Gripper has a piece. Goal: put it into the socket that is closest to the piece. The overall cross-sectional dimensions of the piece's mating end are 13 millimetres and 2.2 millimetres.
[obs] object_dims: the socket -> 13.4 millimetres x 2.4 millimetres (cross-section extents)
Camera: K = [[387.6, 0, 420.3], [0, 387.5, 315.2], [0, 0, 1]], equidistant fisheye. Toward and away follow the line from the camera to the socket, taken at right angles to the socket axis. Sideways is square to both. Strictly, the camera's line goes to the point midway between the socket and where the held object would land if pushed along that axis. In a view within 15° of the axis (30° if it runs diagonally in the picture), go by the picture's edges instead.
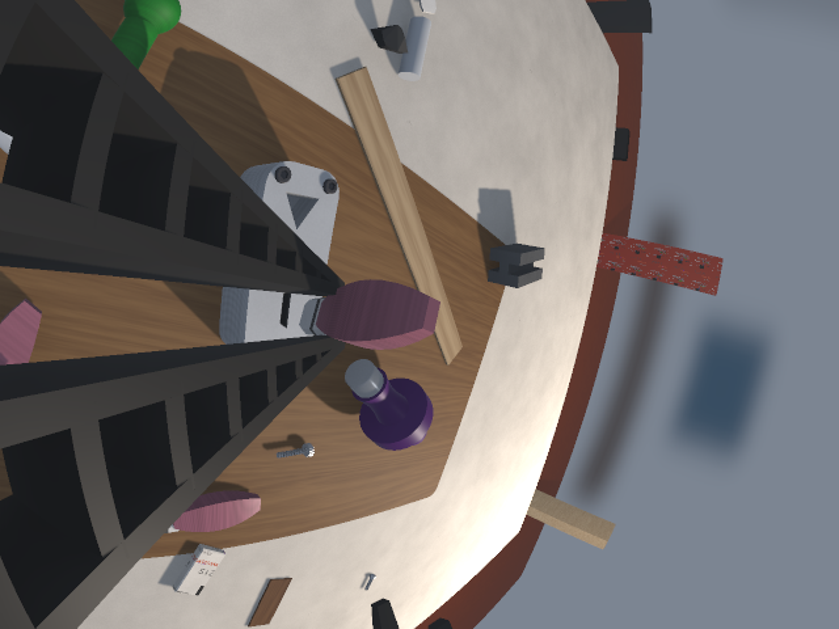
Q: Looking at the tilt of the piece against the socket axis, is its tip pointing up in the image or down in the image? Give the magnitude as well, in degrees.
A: Down, 11 deg

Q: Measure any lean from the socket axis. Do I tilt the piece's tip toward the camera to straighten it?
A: Yes.

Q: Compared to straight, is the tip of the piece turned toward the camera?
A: No

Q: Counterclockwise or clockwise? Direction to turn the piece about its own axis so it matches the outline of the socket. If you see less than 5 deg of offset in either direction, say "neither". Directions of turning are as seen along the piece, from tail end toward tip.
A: Counterclockwise

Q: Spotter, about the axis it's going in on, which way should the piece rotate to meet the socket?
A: Counterclockwise
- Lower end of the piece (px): [303, 315]
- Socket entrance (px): [285, 308]
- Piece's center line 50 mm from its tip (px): [400, 314]
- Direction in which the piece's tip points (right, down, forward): [-0.71, 0.00, 0.70]
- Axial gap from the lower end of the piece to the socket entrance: 9 mm
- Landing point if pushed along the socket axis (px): [290, 308]
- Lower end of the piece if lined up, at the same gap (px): [298, 315]
